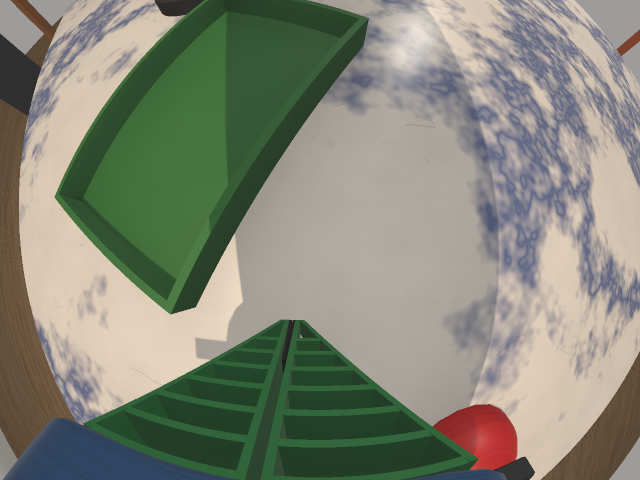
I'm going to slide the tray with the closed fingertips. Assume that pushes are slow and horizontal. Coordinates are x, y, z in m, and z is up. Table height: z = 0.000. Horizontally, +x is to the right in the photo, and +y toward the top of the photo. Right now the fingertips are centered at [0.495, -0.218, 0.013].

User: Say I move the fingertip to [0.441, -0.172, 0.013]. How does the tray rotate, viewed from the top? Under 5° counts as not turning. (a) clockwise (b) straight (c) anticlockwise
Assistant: a
